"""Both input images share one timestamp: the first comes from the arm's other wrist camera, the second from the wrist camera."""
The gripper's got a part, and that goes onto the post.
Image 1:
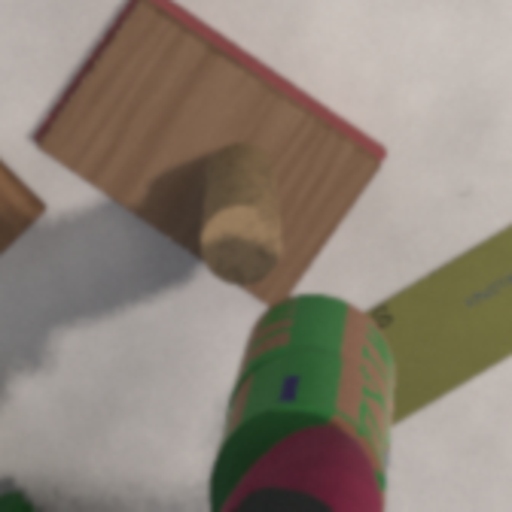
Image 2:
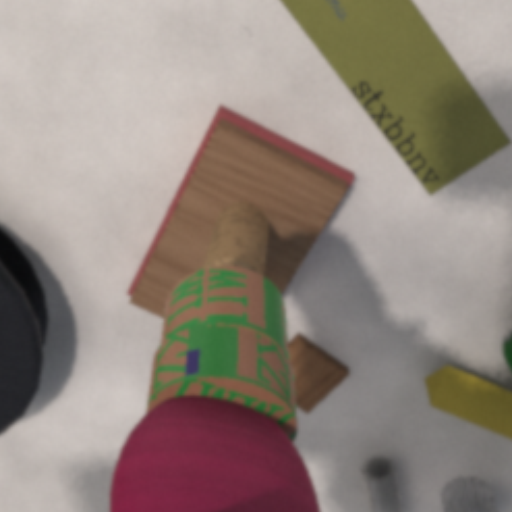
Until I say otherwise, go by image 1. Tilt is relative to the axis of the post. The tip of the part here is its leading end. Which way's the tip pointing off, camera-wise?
Toward the camera.
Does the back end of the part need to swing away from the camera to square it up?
No
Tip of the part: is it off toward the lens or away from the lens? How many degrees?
Toward the lens, 3°
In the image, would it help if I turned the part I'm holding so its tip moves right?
No
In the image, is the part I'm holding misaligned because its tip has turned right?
Yes
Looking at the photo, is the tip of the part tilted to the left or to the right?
To the right.
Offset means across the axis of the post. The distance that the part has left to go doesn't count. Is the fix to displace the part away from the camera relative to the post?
No
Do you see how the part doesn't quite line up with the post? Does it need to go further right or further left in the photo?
It needs to go further left.
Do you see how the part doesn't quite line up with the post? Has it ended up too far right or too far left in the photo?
It's ended up too far right.
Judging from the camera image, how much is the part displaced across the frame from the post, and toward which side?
11.9 mm toward the right
